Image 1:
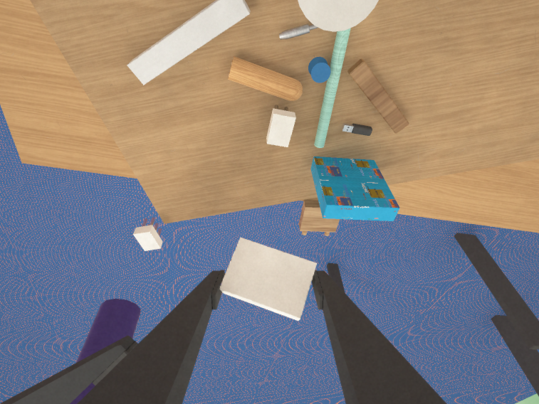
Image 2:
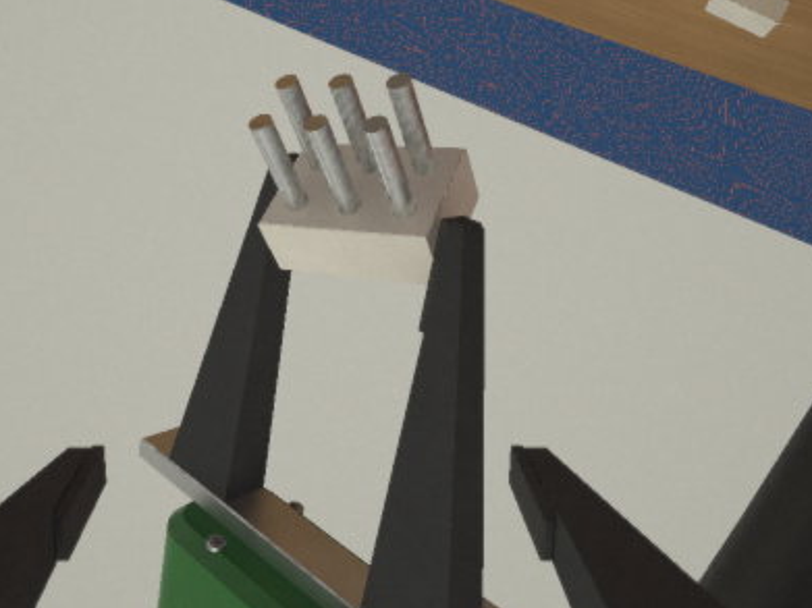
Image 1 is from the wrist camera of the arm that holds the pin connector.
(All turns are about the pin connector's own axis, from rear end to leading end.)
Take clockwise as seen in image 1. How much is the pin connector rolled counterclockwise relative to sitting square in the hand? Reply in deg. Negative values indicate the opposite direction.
-19
